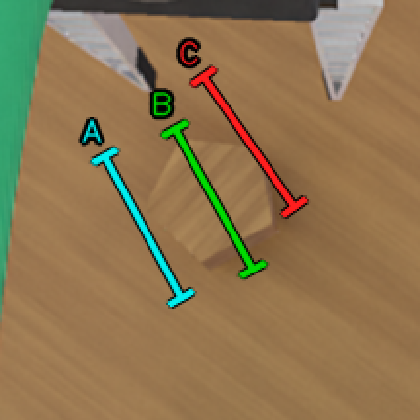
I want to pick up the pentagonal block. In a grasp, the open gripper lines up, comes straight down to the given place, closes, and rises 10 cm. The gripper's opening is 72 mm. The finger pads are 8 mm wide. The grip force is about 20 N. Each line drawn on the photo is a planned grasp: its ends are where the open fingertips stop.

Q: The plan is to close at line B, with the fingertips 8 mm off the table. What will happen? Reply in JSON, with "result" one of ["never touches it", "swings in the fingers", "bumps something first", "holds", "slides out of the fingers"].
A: {"result": "holds"}
